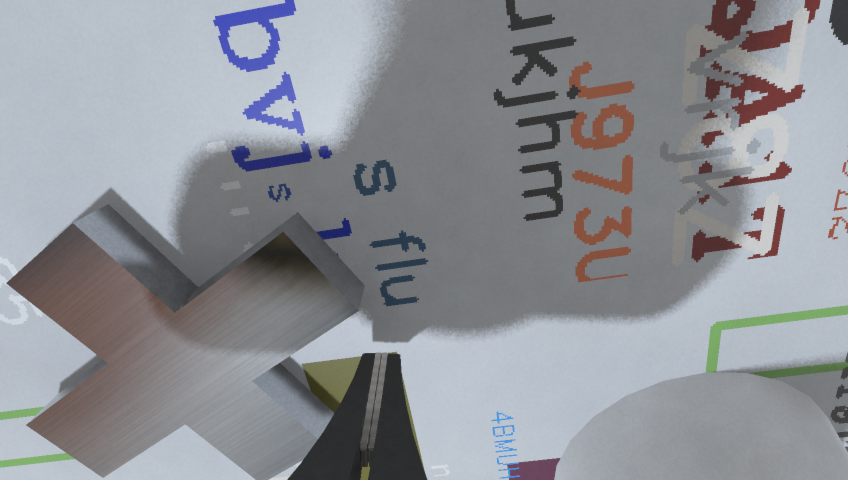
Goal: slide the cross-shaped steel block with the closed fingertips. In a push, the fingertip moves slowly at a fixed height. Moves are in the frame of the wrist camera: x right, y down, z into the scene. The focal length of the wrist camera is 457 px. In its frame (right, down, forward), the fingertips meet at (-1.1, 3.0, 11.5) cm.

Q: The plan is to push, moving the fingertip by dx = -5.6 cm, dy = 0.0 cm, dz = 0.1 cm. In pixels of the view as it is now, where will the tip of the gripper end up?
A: (161, 360)

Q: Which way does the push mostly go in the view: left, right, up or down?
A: left

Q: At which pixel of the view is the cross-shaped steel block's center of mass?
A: (191, 356)

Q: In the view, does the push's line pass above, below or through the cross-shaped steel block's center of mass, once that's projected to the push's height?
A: Through it

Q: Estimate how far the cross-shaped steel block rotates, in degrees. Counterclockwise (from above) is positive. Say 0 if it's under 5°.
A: 0
